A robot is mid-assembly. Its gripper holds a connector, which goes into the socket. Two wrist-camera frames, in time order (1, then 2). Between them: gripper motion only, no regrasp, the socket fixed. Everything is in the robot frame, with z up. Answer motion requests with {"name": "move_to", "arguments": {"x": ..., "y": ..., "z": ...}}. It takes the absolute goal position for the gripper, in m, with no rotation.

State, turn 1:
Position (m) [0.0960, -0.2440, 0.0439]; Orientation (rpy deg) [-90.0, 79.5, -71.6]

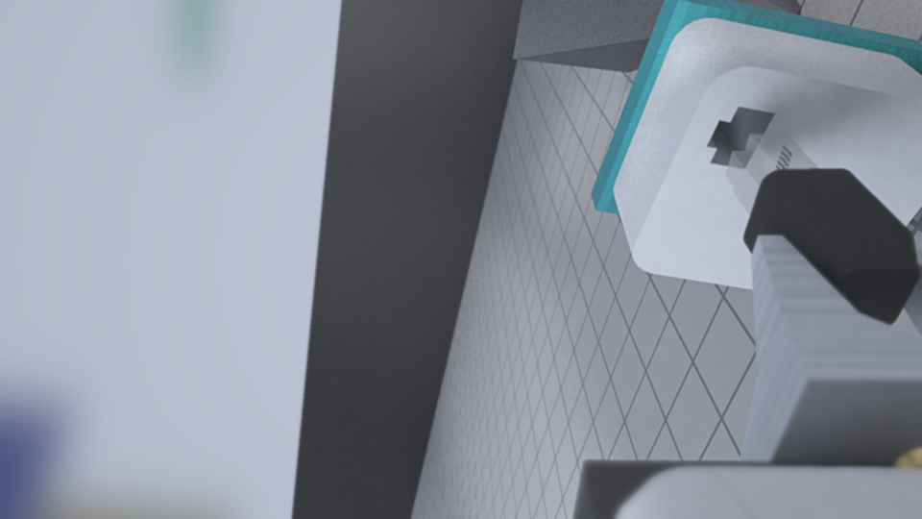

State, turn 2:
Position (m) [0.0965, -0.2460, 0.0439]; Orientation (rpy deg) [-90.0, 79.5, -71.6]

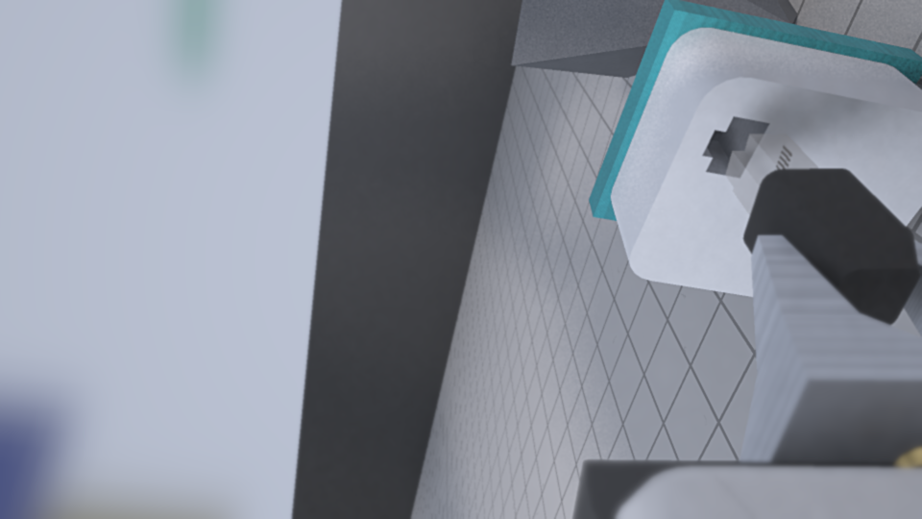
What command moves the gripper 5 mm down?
{"name": "move_to", "arguments": {"x": 0.0965, "y": -0.2460, "z": 0.0389}}

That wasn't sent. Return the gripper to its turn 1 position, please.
{"name": "move_to", "arguments": {"x": 0.0960, "y": -0.2440, "z": 0.0439}}
